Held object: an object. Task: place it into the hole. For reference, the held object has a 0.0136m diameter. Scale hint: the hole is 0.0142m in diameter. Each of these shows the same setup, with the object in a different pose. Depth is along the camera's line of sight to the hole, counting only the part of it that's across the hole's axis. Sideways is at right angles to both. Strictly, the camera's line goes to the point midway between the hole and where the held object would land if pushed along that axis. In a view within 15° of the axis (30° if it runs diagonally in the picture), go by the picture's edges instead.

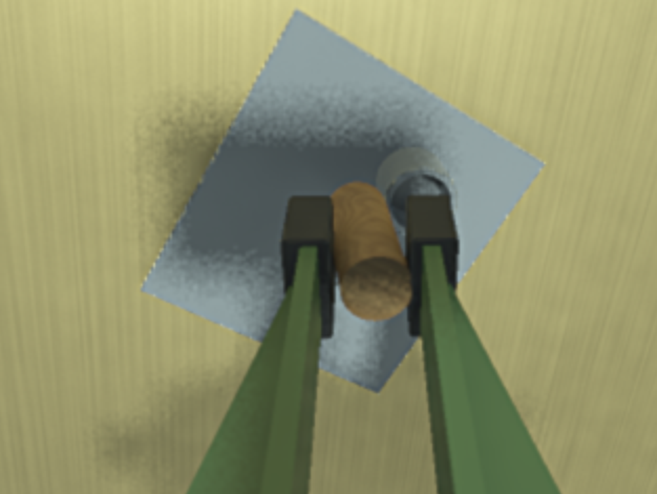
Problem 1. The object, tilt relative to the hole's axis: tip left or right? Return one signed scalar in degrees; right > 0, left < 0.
0
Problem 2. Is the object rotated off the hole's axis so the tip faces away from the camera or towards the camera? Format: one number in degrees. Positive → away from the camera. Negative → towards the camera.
0
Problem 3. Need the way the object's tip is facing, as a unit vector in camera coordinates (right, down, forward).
[-0.14, -0.46, 0.88]
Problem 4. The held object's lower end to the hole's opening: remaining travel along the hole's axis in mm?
0.7 mm

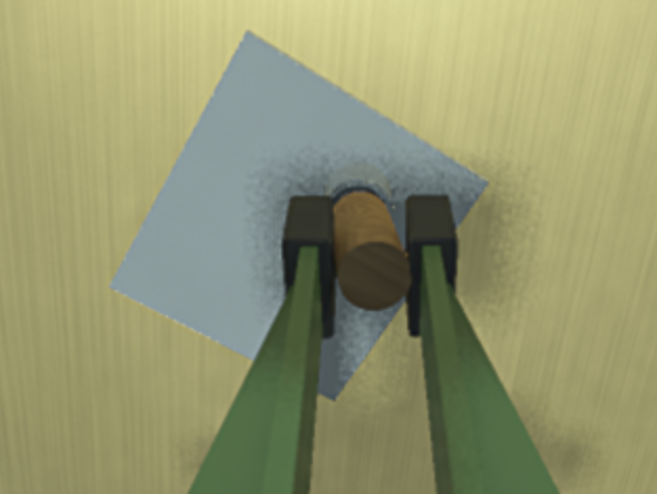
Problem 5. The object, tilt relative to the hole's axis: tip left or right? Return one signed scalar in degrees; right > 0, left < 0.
-4
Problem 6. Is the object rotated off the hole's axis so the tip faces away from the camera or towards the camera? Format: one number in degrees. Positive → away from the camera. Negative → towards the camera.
+5
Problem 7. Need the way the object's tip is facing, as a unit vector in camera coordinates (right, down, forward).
[-0.11, -0.33, 0.94]
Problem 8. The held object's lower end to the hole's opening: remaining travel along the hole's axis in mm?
11.4 mm

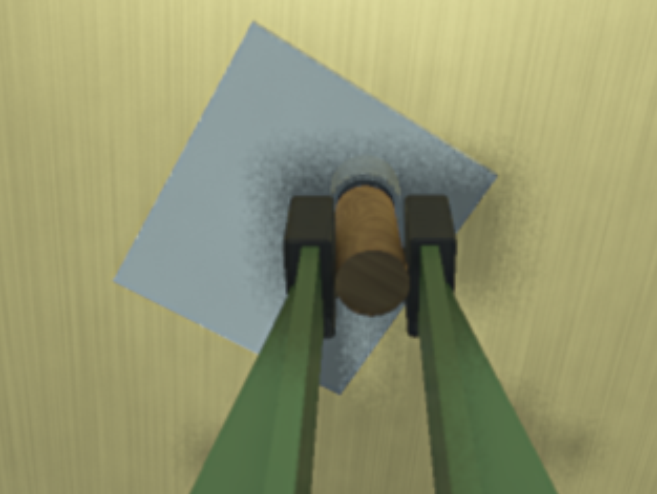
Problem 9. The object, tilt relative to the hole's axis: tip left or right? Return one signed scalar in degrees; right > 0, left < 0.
-2
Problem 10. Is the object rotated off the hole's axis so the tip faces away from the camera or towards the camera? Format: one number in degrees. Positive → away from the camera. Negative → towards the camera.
+1
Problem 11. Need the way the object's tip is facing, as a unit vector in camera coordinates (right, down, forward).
[-0.07, -0.40, 0.91]
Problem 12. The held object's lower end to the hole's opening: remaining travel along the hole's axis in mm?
9.6 mm

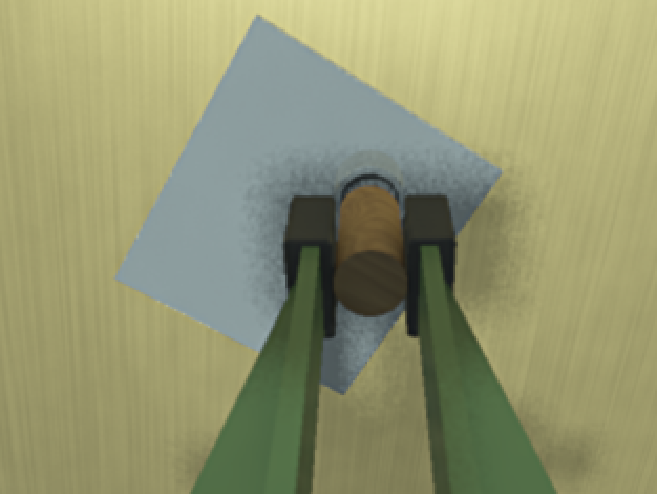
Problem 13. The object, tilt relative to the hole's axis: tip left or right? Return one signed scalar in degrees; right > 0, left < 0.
0
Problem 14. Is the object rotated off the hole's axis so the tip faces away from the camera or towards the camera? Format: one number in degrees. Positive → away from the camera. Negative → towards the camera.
0
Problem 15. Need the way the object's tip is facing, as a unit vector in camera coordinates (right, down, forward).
[-0.03, -0.41, 0.91]
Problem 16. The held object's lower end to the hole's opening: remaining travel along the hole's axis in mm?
8.3 mm

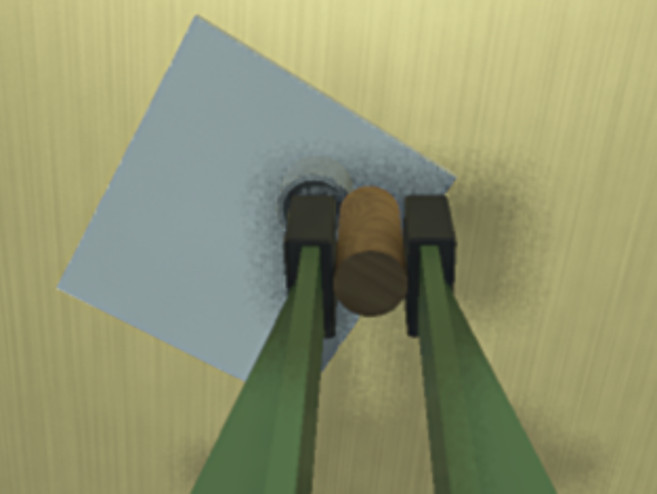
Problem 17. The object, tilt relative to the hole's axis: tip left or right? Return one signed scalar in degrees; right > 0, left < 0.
0
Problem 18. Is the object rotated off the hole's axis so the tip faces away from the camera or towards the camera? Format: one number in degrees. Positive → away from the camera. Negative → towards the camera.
0
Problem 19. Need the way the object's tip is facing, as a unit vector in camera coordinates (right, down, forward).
[-0.03, -0.41, 0.91]
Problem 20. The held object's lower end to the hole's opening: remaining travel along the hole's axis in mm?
1.6 mm

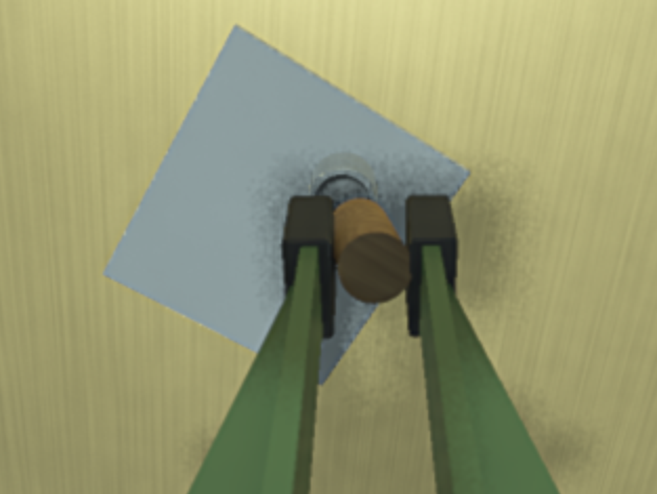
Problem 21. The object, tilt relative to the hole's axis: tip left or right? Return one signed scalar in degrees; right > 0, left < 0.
-4
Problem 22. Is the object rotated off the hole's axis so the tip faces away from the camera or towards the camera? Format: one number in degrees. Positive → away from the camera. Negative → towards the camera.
+10
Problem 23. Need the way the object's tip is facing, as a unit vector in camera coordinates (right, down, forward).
[-0.12, -0.25, 0.96]
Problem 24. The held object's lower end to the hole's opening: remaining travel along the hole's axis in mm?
19.1 mm

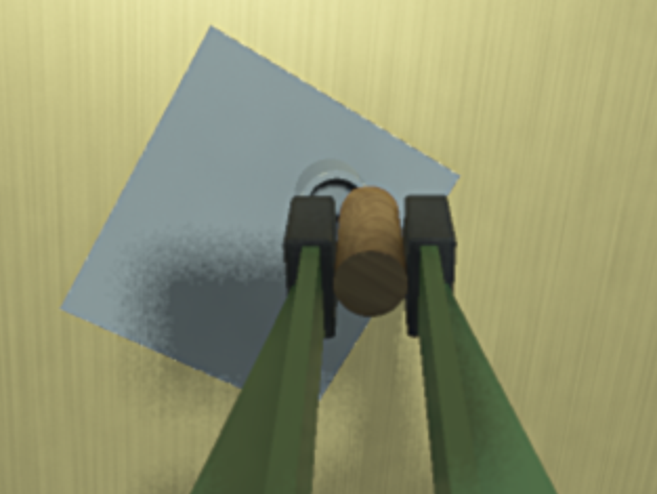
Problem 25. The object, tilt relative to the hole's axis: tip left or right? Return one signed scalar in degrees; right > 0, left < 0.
+10
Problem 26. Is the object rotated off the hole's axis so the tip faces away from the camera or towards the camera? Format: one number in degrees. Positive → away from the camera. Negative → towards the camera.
-1
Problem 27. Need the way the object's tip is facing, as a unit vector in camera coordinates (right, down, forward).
[-0.03, -0.41, 0.91]
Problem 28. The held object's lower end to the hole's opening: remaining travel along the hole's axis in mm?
7.4 mm

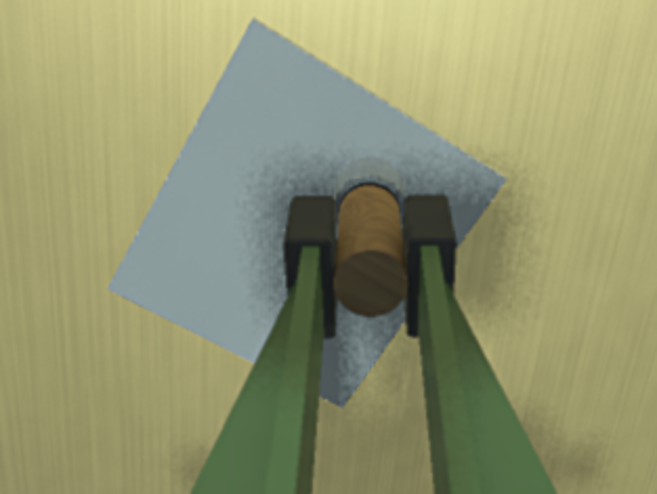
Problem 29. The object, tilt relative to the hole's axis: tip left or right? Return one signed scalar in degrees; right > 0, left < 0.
0
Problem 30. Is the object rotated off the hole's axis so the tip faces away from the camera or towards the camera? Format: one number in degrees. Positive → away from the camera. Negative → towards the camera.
0
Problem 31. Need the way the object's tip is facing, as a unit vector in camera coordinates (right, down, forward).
[-0.03, -0.41, 0.91]
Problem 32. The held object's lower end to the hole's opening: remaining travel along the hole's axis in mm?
2.3 mm
